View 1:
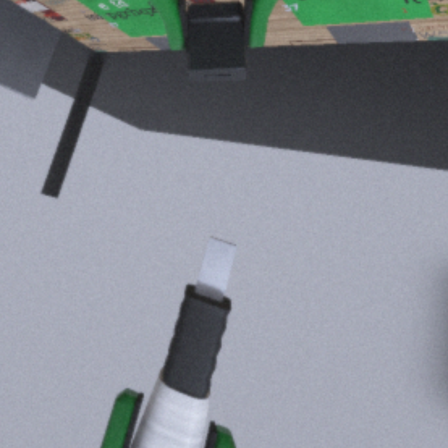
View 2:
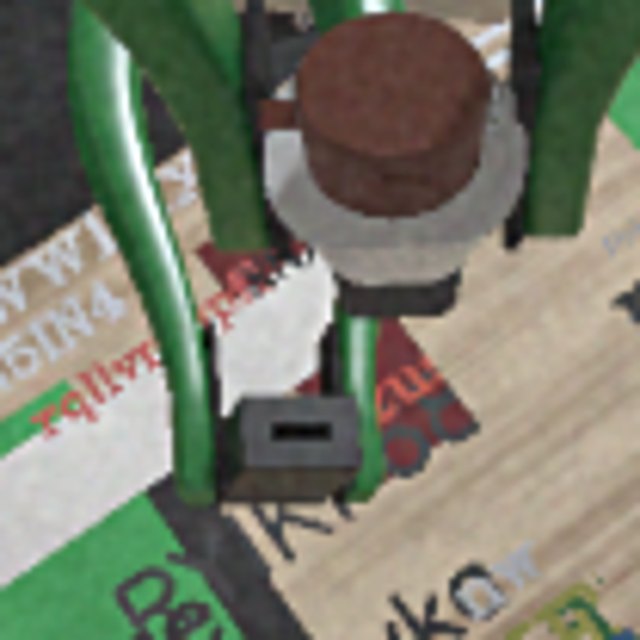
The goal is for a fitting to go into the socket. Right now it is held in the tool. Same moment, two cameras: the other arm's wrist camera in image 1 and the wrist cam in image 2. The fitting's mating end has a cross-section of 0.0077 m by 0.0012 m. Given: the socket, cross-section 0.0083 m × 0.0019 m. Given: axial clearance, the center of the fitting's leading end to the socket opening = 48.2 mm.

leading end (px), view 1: [223, 241]
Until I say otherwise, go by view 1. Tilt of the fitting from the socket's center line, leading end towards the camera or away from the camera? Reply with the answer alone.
towards
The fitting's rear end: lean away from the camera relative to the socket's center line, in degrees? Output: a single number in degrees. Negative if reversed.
11.0
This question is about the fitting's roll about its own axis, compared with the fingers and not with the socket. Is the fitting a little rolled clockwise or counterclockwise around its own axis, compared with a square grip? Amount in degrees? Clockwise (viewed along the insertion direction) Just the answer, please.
0.0°
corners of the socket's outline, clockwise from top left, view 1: [204, 75], [230, 74], [230, 76], [204, 77]
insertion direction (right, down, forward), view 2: [-0.21, 0.32, 0.93]
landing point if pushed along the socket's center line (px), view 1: [217, 73]
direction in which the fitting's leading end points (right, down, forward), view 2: [0.09, 0.13, 0.99]
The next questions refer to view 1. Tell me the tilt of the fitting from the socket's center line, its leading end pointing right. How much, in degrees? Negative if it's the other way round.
17.7
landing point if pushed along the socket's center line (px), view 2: [300, 415]
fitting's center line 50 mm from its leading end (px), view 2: [394, 197]
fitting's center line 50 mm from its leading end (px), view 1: [171, 433]
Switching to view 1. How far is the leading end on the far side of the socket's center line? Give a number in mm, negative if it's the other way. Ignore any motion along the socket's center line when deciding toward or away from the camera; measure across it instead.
-2.2
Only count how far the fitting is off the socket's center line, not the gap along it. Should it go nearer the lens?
No
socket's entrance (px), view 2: [301, 431]
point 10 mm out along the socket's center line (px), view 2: [318, 410]
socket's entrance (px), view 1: [217, 76]
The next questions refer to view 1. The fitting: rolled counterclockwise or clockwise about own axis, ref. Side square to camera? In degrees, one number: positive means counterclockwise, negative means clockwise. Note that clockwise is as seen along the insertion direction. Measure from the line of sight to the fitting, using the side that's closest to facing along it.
-3.7
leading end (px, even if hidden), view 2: [397, 296]
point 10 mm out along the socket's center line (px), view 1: [218, 106]
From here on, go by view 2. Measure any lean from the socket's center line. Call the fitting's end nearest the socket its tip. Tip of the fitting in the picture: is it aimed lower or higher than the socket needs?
higher
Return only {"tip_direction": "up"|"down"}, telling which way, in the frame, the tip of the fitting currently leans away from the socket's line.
{"tip_direction": "up"}
